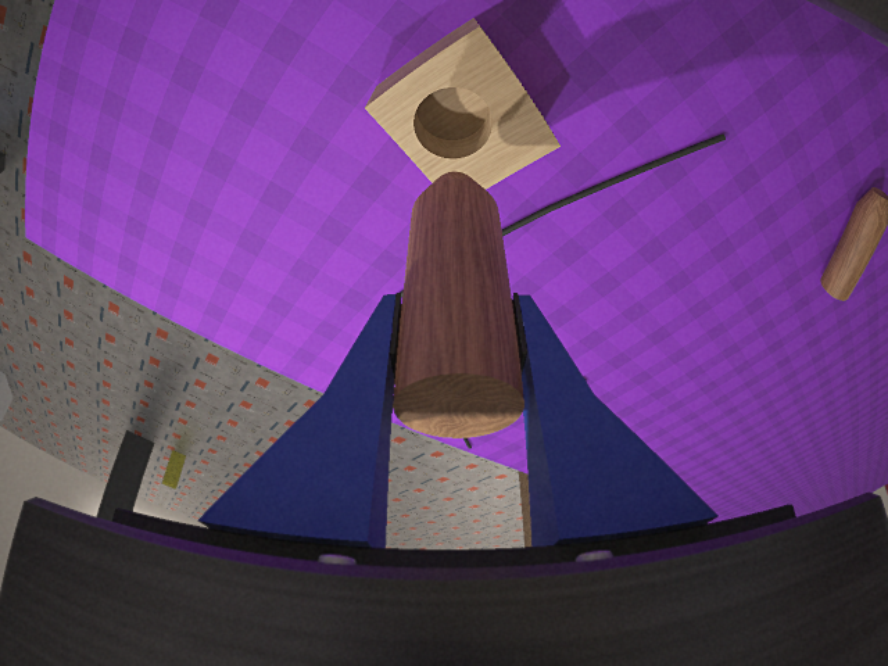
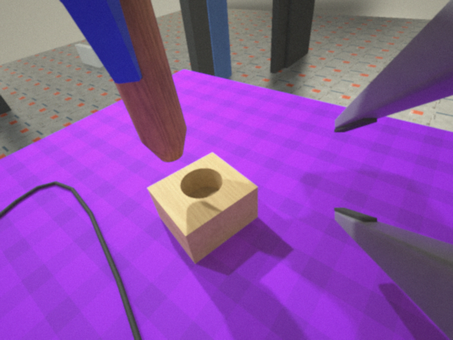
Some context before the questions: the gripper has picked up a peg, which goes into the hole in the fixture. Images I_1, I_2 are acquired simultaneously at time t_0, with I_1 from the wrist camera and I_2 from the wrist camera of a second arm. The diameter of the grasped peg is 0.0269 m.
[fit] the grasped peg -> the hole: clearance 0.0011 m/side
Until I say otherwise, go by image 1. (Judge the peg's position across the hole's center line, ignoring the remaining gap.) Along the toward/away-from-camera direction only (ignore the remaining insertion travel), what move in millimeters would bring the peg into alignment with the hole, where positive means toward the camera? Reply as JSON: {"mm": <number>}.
{"mm": 14.4}

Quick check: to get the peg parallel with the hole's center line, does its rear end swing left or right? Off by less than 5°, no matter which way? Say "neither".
neither

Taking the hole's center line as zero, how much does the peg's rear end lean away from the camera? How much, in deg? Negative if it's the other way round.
3

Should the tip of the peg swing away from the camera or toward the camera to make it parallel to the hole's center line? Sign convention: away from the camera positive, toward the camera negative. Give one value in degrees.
3

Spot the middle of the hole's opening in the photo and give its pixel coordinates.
(453, 124)

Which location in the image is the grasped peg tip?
(454, 190)

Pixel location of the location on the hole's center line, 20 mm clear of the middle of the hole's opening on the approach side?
(454, 144)

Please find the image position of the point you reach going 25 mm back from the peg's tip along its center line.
(455, 235)

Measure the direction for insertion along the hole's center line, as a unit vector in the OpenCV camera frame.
[0.00, -0.74, 0.67]

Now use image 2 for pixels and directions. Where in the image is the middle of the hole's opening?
(201, 182)

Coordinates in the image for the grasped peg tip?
(171, 154)

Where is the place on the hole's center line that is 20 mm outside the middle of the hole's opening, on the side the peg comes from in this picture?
(196, 159)

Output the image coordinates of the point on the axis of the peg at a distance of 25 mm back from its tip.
(158, 119)

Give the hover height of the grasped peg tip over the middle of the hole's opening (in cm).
2.60 cm

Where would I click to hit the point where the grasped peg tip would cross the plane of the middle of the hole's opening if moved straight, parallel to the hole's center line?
(180, 184)

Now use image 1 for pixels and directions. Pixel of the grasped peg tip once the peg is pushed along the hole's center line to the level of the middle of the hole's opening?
(453, 158)
